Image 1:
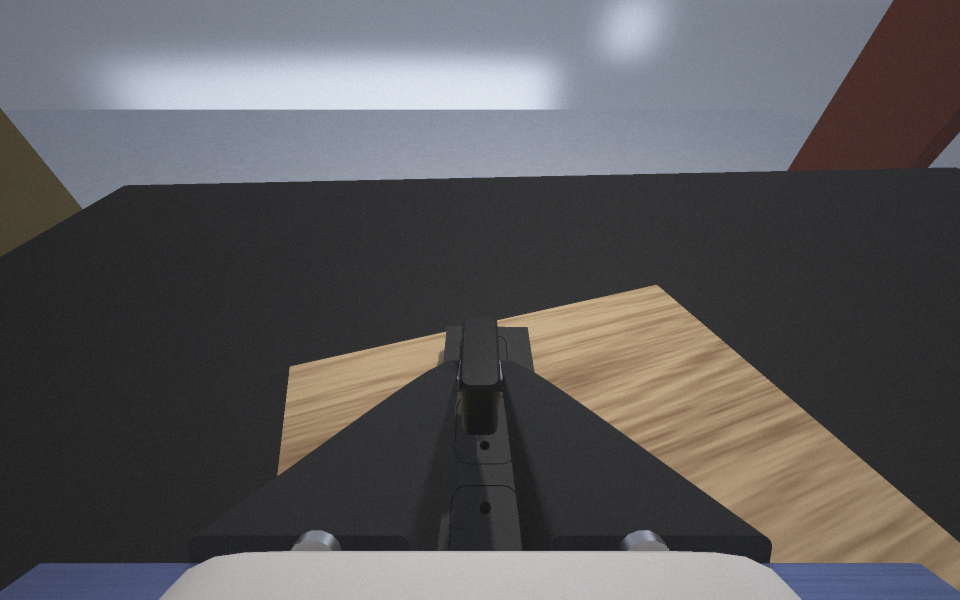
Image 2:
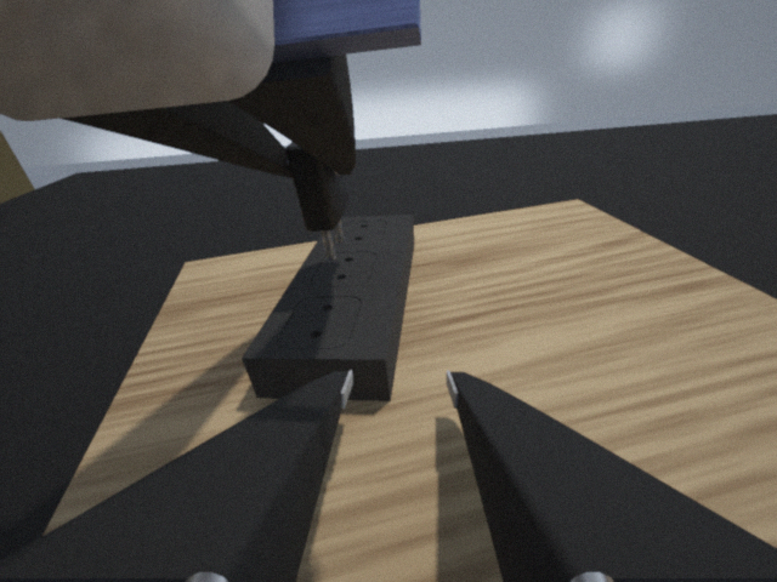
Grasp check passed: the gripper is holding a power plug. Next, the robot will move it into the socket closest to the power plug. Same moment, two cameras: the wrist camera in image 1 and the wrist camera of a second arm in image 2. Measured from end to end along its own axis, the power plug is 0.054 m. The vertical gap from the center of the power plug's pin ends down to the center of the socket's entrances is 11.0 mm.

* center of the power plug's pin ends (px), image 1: [480, 418]
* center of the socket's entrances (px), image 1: [484, 427]
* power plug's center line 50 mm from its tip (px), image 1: [480, 354]
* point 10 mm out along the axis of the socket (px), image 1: [485, 417]
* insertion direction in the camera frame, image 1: [-0.02, 0.75, 0.66]
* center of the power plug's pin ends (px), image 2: [336, 249]
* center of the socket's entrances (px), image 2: [345, 267]
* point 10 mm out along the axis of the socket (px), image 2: [342, 250]
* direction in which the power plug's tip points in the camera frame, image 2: [0.10, 0.82, 0.56]
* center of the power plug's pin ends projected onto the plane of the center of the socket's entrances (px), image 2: [339, 269]
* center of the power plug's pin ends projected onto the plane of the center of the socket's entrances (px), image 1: [479, 429]
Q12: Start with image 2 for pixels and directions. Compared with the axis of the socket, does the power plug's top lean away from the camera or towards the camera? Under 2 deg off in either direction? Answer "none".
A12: none
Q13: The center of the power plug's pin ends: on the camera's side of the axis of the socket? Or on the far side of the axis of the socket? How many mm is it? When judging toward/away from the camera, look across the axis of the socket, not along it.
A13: camera's side, 0.3 mm
